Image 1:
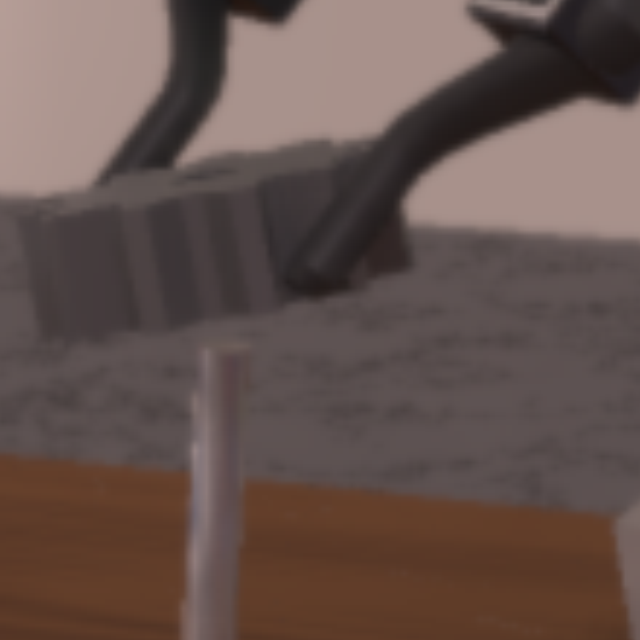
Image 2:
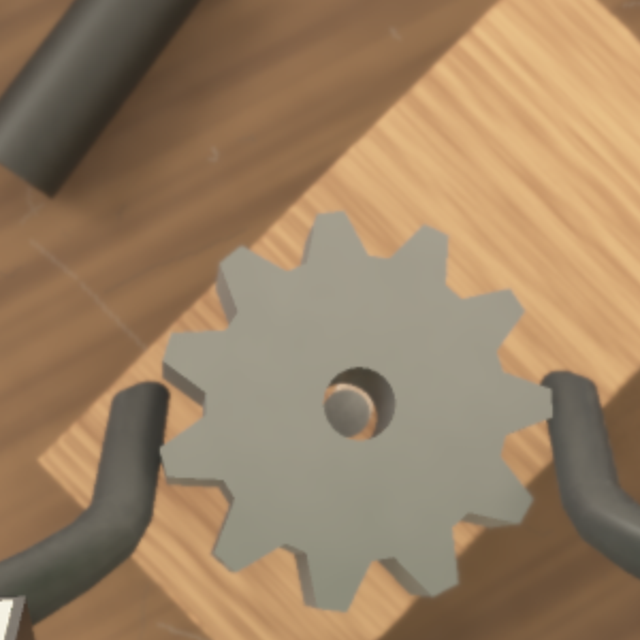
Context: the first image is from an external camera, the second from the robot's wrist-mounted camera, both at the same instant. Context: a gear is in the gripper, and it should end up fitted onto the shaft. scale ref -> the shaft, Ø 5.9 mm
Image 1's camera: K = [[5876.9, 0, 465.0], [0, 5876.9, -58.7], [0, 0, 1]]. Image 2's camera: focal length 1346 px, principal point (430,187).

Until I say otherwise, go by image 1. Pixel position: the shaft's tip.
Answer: (225,345)
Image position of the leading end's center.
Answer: (228,298)
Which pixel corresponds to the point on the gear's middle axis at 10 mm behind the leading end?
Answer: (211,212)
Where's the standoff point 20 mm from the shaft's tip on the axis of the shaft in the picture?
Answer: (234,171)
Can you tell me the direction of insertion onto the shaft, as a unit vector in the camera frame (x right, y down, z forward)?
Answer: [-0.06, 0.99, 0.13]
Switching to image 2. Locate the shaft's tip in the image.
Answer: (345,413)
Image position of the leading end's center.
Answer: (343,417)
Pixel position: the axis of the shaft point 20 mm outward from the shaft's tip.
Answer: (337,427)
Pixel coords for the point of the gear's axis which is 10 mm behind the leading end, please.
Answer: (354,408)
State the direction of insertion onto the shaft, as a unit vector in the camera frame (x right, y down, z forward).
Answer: [-0.02, 0.09, 1.00]
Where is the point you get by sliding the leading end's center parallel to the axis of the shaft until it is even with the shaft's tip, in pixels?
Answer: (345,414)
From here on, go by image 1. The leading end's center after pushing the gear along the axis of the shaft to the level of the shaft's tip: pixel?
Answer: (225,345)
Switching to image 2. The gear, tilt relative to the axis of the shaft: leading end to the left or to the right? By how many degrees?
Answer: 9.6° left
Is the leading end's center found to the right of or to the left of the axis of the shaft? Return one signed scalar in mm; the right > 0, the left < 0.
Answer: 0
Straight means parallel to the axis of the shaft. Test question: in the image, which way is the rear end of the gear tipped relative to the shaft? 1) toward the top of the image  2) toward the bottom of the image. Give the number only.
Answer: 1
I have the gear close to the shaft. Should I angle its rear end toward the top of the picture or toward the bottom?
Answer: Bottom
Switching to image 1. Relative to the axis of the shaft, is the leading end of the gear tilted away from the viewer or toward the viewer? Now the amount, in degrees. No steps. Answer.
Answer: 3.6° toward
